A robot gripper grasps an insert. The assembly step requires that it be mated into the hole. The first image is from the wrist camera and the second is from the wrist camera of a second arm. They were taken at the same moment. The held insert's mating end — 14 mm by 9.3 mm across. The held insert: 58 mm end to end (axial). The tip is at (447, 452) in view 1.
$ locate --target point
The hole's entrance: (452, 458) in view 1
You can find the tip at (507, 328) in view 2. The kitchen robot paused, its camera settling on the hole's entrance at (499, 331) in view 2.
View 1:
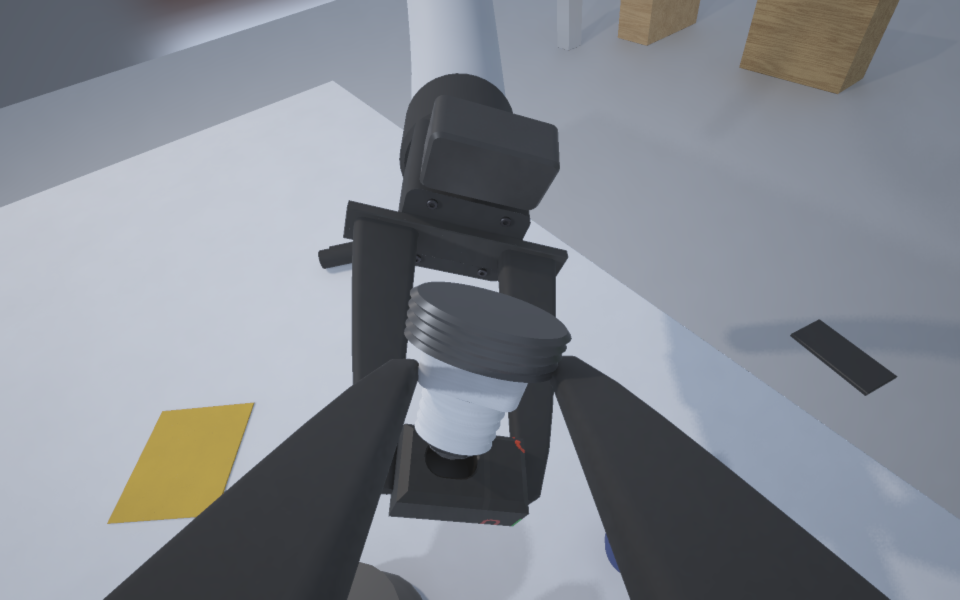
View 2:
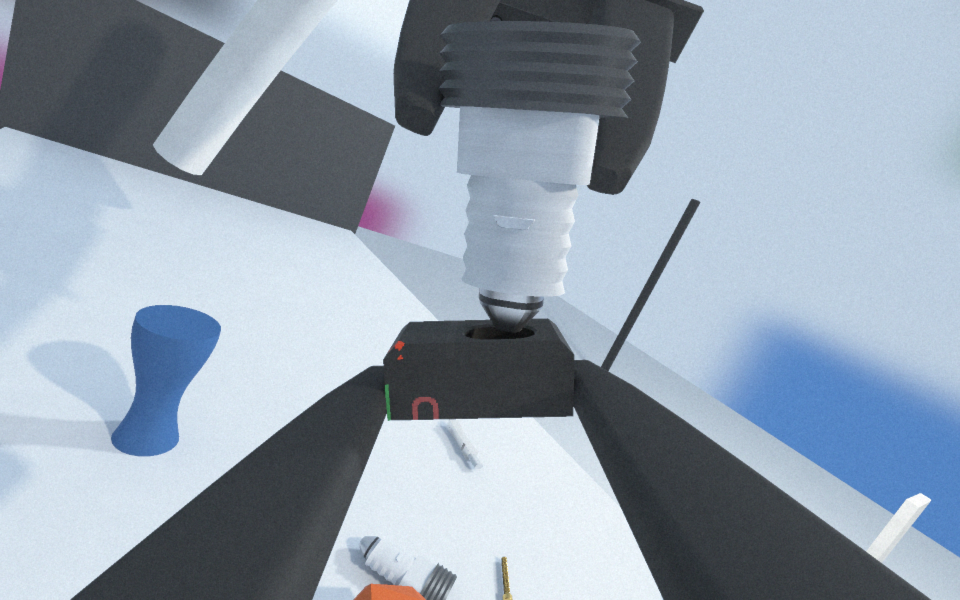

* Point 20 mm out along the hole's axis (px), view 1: (472, 429)
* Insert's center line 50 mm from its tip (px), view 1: (484, 335)
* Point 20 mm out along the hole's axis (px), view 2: (497, 241)
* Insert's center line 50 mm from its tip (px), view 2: (532, 78)
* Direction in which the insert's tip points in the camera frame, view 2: [-0.07, 0.94, 0.34]
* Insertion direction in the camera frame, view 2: [0.03, 0.98, 0.21]
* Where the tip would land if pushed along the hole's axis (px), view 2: (507, 332)
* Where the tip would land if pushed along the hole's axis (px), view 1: (446, 453)
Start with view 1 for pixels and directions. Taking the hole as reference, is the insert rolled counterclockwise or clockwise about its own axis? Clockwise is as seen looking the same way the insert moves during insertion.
Clockwise
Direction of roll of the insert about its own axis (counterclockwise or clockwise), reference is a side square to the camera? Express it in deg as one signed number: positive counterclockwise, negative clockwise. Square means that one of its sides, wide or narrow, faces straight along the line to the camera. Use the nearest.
1
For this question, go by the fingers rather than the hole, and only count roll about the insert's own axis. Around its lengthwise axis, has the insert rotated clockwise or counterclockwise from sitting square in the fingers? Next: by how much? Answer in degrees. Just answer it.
Clockwise, 12°
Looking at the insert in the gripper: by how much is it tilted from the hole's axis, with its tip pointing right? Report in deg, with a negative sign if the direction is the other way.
6
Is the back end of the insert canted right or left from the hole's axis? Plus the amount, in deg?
Left, 6°
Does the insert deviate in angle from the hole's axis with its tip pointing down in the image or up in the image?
Down
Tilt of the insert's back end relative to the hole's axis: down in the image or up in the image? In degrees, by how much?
Up, 8°
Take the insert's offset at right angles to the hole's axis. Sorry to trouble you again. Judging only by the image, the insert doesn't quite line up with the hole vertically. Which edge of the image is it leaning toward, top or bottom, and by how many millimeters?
Top, 1.1 mm
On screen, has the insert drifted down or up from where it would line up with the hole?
Up
